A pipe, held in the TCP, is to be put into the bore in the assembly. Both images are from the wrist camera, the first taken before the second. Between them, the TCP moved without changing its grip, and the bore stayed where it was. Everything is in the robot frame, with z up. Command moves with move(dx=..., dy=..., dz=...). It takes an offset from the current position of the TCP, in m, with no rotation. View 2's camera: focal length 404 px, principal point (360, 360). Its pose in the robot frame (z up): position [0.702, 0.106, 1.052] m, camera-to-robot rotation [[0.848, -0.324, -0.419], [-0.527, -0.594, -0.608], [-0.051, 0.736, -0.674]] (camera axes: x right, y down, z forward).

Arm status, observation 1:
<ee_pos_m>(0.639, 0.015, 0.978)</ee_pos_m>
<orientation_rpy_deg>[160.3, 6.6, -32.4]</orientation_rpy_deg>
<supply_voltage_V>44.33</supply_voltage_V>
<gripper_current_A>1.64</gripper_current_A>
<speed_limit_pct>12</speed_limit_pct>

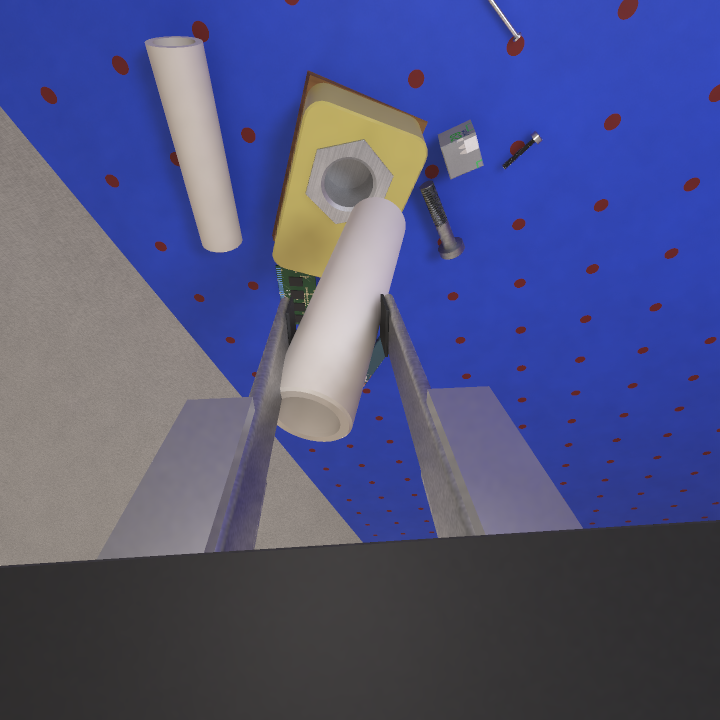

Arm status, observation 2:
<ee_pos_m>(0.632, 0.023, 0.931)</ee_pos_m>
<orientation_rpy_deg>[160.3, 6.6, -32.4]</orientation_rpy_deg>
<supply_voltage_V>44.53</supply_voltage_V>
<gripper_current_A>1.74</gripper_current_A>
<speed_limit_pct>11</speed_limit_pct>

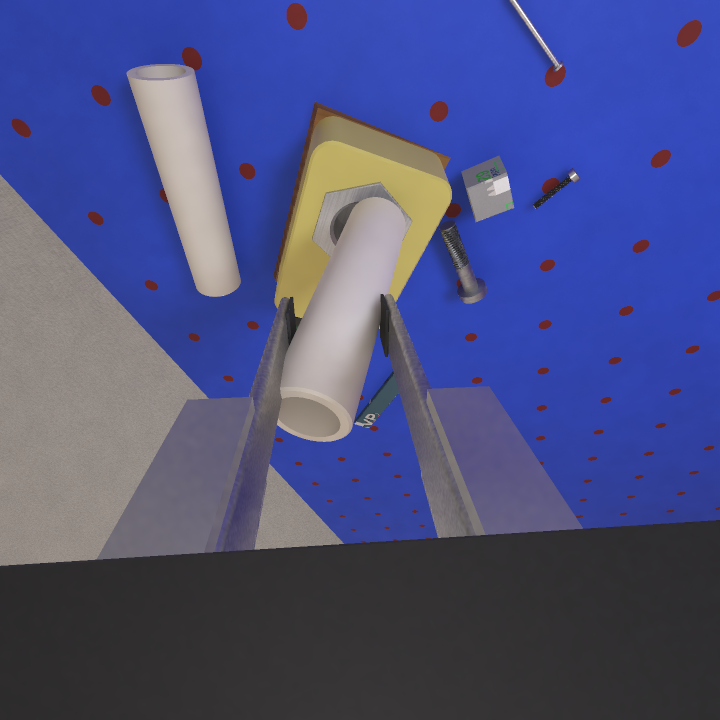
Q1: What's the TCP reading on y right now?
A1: 0.023
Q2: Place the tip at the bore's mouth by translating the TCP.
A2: move(dx=-0.011, dy=-0.001, dz=-0.005)
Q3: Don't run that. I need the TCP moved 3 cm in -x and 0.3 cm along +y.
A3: move(dx=-0.030, dy=0.003, dz=0.000)
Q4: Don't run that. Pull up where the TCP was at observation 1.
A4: (0.639, 0.015, 0.978)
